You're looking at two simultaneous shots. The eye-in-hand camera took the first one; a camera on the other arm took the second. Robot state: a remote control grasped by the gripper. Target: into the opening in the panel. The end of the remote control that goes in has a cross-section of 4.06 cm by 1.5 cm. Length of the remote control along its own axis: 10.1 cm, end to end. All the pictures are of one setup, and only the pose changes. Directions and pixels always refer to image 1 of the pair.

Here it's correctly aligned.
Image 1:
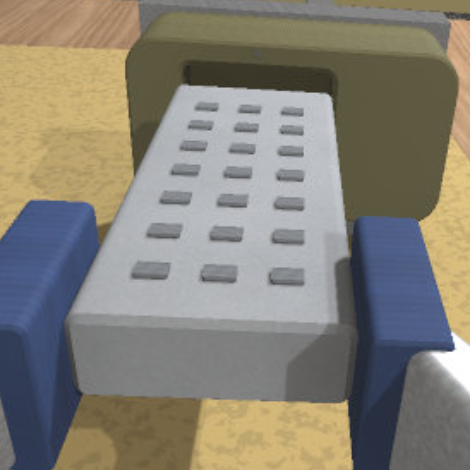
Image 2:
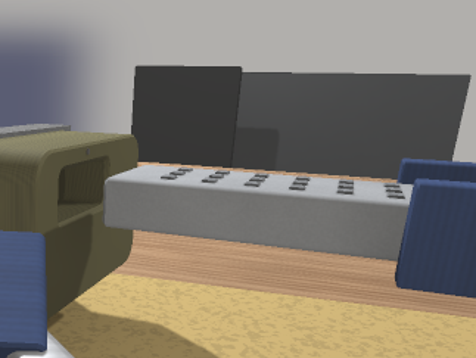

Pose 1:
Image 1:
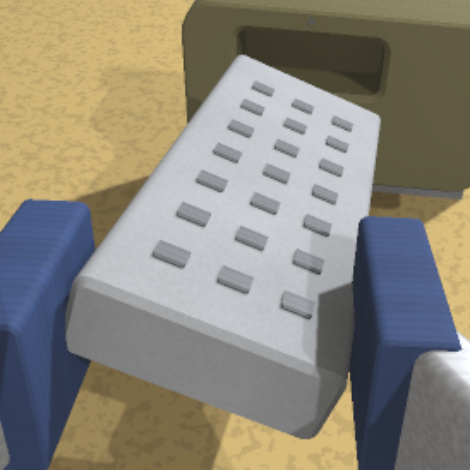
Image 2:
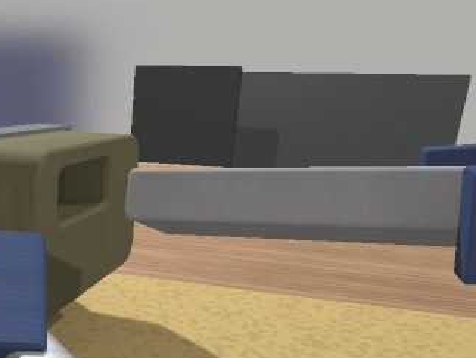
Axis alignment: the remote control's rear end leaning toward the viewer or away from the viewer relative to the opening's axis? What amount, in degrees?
Toward, 4 deg
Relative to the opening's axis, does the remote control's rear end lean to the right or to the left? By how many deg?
Left, 4 deg
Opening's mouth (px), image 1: (309, 65)

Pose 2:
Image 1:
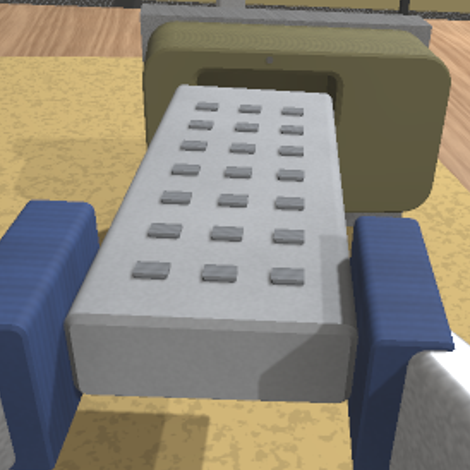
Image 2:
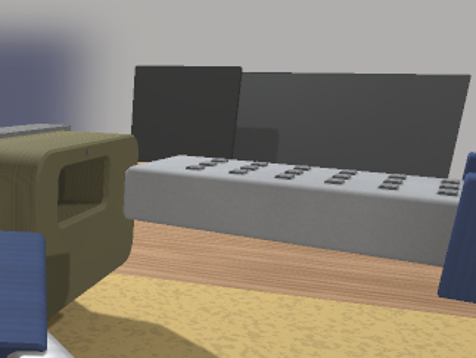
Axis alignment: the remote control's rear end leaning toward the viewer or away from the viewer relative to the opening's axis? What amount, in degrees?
Toward, 2 deg
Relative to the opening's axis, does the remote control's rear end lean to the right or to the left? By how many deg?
Left, 8 deg
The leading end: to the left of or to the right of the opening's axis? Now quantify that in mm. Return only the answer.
Left, 4.8 mm
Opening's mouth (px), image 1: (268, 102)
